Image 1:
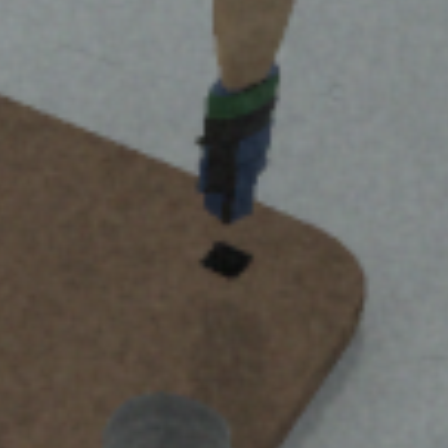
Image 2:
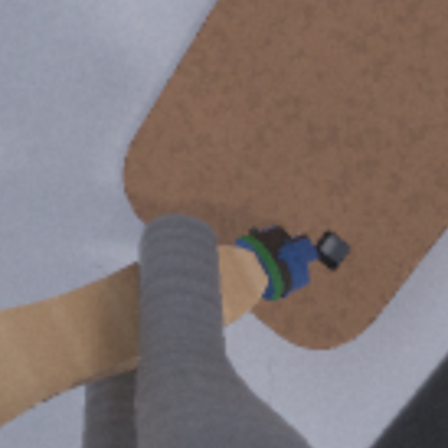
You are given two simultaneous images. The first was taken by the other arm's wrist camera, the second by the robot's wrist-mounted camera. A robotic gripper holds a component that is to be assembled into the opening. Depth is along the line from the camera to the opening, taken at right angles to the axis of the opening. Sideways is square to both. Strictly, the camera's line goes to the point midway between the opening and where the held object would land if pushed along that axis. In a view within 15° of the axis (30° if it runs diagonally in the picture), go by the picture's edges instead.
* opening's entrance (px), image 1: [226, 260]
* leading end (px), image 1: [227, 209]
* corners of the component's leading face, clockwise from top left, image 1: [201, 205], [230, 192], [253, 213], [225, 227]
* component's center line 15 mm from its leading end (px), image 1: [241, 103]
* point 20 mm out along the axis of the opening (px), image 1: [245, 125]
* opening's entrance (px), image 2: [330, 250]
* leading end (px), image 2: [301, 251]
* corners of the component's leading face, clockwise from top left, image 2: [283, 245], [306, 232], [320, 256], [297, 270]
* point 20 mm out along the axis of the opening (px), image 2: [284, 269]
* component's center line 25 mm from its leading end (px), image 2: [233, 277]
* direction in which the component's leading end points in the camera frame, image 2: [0.45, -0.16, 0.88]
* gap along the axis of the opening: 9.2 mm
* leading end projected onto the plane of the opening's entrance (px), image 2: [322, 243]
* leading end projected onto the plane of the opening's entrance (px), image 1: [219, 269]

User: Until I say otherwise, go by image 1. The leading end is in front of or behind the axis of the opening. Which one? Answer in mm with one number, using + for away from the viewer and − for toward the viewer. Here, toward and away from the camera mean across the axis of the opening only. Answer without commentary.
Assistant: -1.5

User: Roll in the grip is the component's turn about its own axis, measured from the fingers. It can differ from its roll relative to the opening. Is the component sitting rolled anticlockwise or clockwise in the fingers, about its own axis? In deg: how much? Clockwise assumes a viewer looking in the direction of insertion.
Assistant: Can't tell exactly from this view: somewhere between 46.0 deg clockwise and 16.0 deg clockwise. I'd look again from closer, or from another side.

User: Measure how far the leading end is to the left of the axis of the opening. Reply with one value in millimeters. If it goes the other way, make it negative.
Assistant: 0.7

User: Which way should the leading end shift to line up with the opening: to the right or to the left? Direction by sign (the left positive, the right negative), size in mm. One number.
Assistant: -0.7

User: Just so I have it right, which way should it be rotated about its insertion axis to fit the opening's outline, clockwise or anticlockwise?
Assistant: Anticlockwise

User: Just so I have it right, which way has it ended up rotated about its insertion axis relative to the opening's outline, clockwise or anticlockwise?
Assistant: Clockwise
